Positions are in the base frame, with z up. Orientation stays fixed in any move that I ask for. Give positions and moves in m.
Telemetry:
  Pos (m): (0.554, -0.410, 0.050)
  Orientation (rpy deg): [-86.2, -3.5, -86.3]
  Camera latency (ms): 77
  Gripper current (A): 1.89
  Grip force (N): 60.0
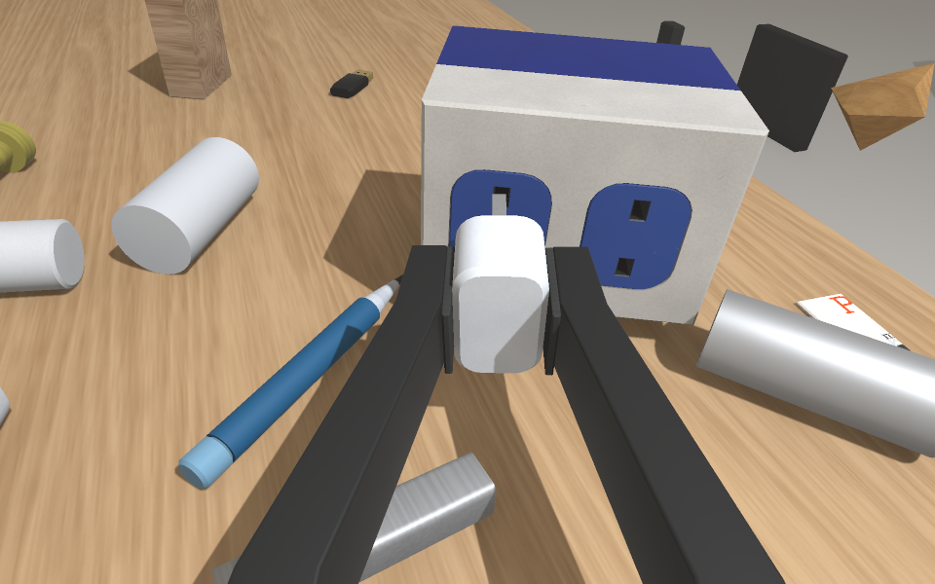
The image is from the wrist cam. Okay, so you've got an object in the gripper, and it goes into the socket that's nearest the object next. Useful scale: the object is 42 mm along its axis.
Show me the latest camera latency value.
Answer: 77 ms
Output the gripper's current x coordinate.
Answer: 0.554
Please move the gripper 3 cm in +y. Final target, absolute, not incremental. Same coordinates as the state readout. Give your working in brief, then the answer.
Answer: Now at (0.554, -0.410, 0.050)
Move by (0.000, 0.030, 0.000)
x: 0.554 + 0.000 = 0.554
y: -0.410 + 0.030 = -0.380
z: 0.050 + 0.000 = 0.050
Answer: (0.554, -0.380, 0.050)
